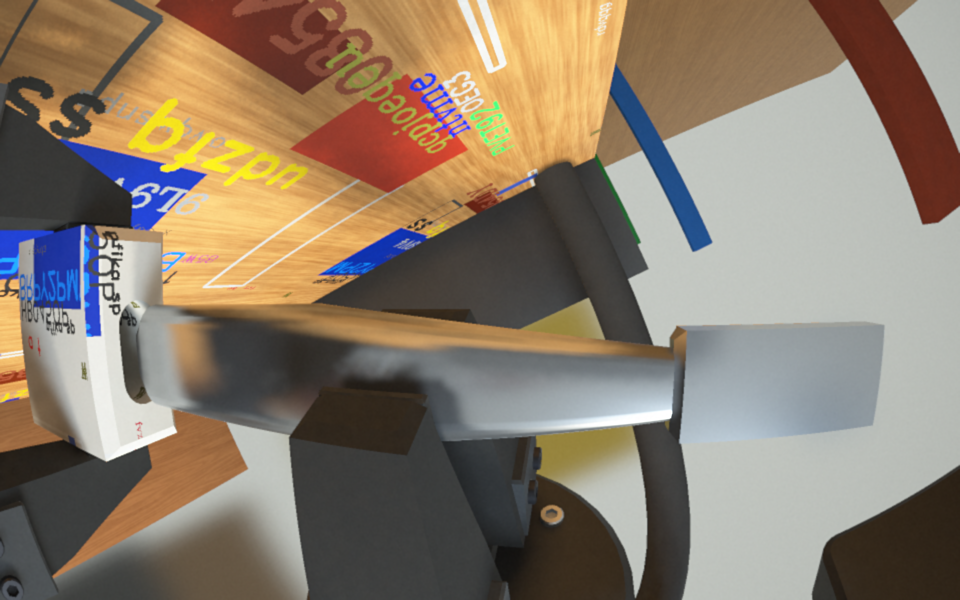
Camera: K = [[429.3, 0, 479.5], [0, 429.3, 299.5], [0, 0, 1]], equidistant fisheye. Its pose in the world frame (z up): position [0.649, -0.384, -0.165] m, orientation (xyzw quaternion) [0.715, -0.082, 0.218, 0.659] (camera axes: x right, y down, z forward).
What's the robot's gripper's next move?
Tilt the held component's back end 4° away from the camera, pivoting on its leading end. Then slide it straight in.
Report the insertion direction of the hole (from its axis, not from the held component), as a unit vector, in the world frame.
[-0.85, -0.32, -0.42]
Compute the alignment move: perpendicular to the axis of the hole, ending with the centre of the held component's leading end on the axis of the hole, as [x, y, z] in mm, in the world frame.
[0.0, 0.0, 0.0]
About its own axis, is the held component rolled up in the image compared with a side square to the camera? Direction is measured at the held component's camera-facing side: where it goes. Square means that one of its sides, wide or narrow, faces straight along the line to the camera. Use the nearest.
no
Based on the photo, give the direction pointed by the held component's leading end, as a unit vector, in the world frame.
[-0.83, -0.39, -0.41]
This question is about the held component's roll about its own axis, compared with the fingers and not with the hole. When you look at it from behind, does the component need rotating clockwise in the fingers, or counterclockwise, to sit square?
counterclockwise
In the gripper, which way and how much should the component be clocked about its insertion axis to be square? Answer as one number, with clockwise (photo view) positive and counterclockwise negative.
-25°
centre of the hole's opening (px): [140, 352]
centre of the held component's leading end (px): [147, 354]
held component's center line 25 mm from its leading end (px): [247, 366]
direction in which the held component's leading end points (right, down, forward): [-0.97, 0.01, 0.23]
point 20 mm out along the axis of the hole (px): [219, 363]
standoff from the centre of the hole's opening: 2 mm
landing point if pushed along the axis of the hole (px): [140, 353]
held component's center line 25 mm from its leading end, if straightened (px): [256, 367]
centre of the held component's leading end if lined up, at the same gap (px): [147, 353]
